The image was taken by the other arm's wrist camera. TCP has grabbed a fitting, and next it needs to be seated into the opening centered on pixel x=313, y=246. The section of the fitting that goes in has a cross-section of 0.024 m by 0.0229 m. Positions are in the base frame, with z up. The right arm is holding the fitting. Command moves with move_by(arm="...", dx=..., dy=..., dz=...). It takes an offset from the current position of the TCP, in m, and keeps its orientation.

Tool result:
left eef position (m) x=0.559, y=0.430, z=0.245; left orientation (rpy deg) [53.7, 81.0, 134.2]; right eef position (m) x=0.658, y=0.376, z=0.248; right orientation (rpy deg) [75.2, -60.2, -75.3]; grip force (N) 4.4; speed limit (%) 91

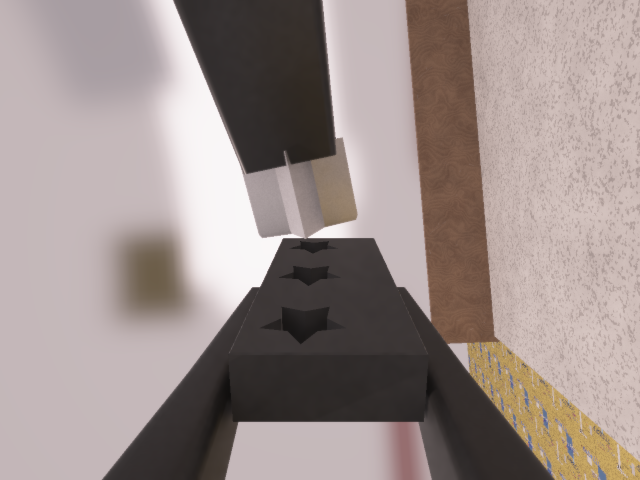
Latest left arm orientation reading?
[53.7, 81.0, 134.2]
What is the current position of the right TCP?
x=0.658, y=0.376, z=0.248
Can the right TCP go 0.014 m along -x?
move_by(arm="right", dx=-0.014, dy=0.000, dz=0.000)
